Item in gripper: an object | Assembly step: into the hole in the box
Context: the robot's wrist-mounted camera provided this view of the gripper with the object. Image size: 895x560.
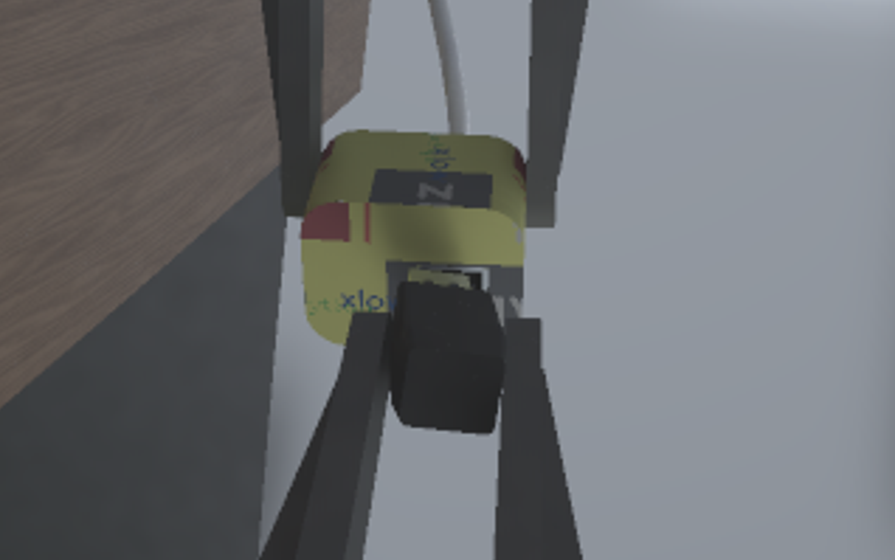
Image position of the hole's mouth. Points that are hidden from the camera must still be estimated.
[451, 292]

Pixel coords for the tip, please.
[434, 296]

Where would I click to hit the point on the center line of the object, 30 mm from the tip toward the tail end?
[448, 373]

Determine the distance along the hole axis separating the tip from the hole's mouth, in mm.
2.4 mm

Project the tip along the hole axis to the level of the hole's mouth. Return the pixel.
[436, 285]

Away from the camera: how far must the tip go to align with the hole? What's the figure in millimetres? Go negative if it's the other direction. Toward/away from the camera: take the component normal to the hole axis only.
+0.9

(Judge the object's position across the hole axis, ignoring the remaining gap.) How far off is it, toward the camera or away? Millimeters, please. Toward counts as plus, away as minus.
+0.9 mm

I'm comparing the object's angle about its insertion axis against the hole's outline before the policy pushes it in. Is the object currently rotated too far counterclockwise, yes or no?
No.

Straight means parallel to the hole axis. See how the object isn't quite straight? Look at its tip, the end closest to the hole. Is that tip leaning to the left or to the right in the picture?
Left

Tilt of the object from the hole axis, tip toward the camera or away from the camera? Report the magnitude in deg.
away, 20°

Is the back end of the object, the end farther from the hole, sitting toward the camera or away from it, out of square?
Toward the camera

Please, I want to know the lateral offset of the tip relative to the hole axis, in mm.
2.4 mm
